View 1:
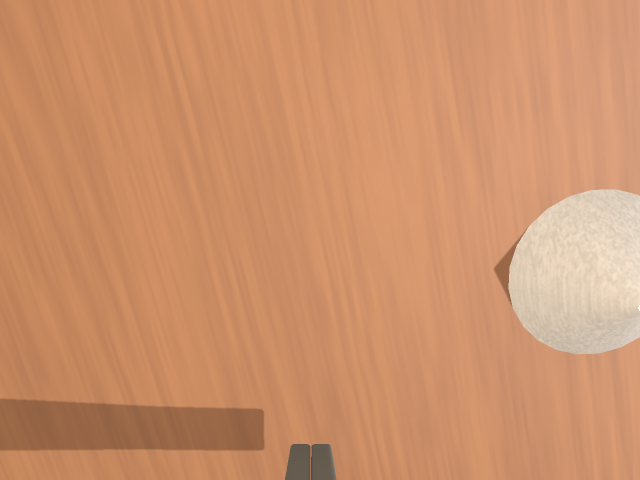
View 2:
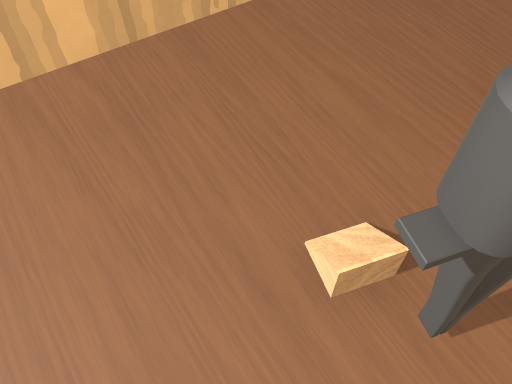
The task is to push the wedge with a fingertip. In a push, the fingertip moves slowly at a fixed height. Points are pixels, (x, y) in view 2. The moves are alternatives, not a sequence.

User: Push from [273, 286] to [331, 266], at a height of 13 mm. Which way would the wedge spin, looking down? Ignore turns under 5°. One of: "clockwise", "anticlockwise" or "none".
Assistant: none

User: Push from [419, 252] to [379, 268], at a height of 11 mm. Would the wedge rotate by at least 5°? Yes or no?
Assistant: Yes

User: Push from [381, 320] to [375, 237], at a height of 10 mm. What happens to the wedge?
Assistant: It slides, and turns counterclockwise by about 40° (seen from above).

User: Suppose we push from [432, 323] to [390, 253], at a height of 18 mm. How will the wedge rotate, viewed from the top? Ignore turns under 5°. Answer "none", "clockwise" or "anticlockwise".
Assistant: anticlockwise

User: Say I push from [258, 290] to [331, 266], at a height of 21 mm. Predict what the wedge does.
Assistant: It slides along with almost no turn.

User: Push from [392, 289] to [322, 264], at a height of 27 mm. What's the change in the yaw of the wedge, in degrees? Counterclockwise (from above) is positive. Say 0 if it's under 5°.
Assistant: -30

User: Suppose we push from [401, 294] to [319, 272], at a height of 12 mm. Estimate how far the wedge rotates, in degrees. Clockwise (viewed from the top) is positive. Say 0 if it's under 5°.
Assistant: 26
